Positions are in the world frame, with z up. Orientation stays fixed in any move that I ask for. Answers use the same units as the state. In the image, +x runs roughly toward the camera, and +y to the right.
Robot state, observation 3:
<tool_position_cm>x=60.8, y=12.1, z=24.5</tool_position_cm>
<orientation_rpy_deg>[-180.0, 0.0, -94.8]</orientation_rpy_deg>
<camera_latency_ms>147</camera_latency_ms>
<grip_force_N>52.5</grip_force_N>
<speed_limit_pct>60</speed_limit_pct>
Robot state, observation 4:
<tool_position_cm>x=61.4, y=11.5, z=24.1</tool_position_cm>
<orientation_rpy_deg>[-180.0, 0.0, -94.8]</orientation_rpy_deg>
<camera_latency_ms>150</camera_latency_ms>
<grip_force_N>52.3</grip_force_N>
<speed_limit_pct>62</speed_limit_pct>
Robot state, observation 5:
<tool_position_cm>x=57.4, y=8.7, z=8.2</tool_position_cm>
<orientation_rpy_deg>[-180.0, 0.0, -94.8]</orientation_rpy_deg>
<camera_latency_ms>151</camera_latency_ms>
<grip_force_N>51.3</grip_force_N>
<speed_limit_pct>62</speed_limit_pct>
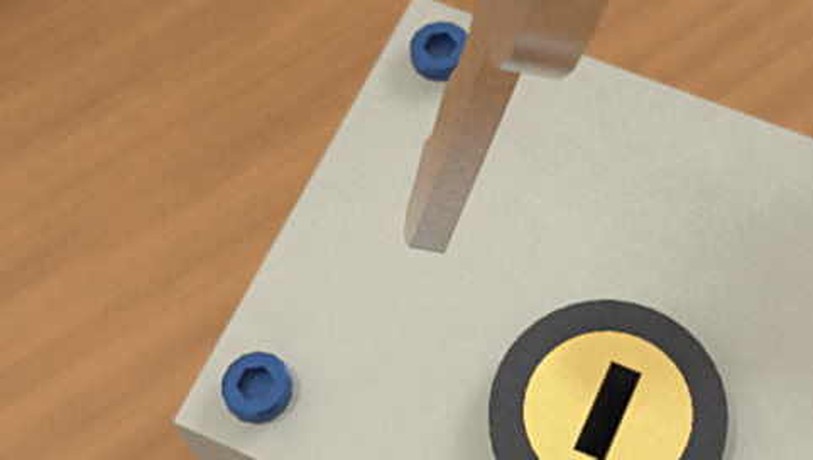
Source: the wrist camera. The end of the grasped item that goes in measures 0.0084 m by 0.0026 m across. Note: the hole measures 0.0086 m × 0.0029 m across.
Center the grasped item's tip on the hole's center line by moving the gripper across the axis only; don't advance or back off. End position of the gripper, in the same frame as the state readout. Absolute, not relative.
x=58.1, y=10.1, z=8.2
